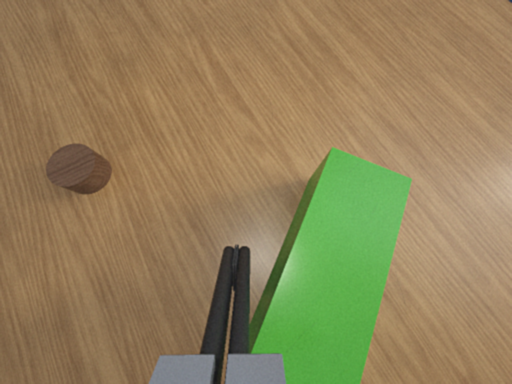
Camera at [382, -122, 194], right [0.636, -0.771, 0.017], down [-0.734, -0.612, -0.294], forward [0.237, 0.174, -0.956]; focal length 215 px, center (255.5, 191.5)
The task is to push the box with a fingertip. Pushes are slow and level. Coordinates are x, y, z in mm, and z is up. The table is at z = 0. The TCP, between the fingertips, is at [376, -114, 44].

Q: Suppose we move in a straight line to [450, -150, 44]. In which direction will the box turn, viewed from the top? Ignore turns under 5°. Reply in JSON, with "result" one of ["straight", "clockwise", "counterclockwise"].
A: {"result": "clockwise"}
